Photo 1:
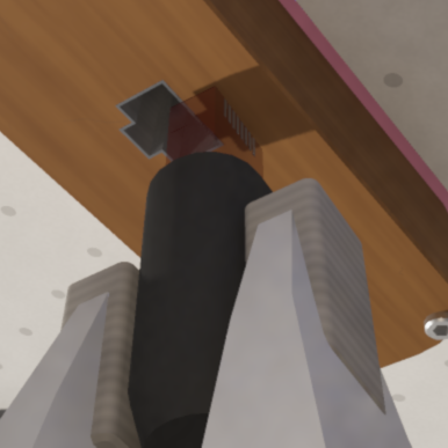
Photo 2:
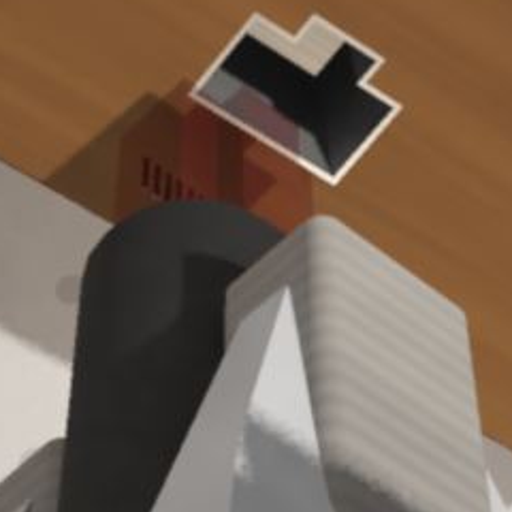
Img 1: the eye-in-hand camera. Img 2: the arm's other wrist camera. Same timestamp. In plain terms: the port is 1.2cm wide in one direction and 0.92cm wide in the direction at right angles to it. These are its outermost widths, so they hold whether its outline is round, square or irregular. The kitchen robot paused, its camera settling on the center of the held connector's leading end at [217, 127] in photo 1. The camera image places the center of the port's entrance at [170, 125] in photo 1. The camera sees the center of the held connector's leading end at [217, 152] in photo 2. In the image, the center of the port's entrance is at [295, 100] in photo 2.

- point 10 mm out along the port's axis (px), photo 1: [160, 178]
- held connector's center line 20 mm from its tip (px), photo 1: [215, 234]
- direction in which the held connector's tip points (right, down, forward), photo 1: [-0.05, -0.60, 0.80]
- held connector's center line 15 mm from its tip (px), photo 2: [214, 294]
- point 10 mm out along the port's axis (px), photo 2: [307, 176]
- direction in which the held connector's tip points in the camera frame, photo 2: [-0.05, -0.60, 0.80]
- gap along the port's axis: 2 mm
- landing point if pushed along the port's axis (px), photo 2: [216, 140]
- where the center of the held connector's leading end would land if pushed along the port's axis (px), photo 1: [218, 120]
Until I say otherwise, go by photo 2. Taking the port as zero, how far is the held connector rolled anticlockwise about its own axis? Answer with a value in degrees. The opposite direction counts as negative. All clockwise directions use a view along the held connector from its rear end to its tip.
-5
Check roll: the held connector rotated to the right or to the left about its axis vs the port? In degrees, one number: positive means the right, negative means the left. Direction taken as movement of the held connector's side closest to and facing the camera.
5
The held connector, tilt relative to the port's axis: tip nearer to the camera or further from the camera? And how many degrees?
5 deg nearer
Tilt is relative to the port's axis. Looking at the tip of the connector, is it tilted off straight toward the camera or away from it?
Toward
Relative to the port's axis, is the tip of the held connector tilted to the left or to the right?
right
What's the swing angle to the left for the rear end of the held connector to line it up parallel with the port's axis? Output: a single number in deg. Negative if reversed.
-4
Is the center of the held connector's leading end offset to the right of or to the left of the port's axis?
left
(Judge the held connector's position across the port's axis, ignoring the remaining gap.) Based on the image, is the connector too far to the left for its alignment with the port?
Yes
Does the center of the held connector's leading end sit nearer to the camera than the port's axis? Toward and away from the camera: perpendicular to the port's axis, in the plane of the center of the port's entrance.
no
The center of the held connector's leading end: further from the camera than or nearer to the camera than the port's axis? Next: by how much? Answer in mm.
2 mm further
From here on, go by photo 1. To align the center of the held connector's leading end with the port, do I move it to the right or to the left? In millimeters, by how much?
6 mm left
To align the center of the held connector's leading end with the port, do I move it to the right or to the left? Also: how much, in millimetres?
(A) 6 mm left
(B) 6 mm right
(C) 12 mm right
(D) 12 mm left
A
